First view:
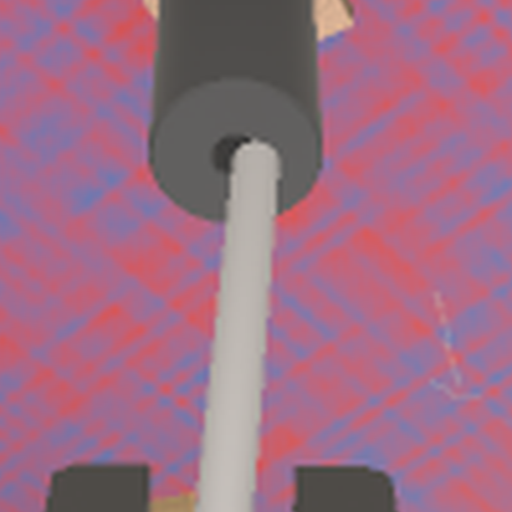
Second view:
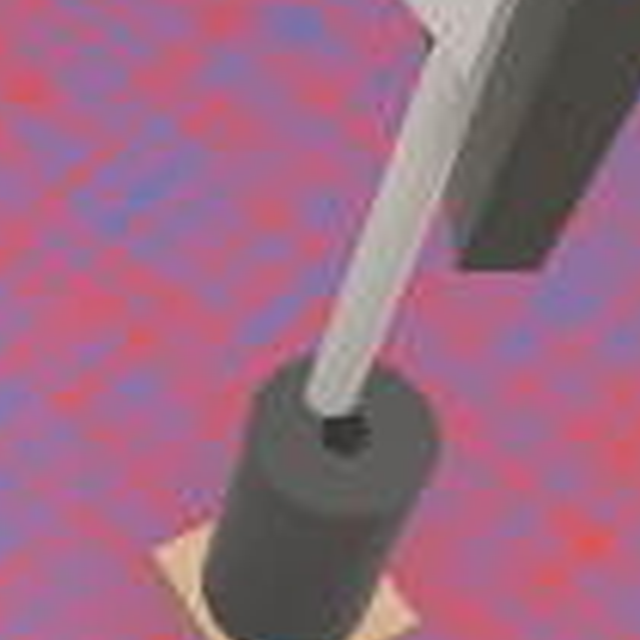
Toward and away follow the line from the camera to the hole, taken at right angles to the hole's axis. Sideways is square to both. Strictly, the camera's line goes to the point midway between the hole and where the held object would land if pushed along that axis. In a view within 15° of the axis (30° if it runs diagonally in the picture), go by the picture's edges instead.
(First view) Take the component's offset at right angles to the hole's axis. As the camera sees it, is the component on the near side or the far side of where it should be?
the near side
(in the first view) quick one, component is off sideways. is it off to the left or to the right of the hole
to the right
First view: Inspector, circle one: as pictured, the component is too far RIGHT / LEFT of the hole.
Right
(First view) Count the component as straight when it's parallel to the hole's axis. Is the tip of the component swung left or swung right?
It's swung right.
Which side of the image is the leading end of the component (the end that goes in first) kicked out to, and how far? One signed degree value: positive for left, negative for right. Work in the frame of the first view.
-3°
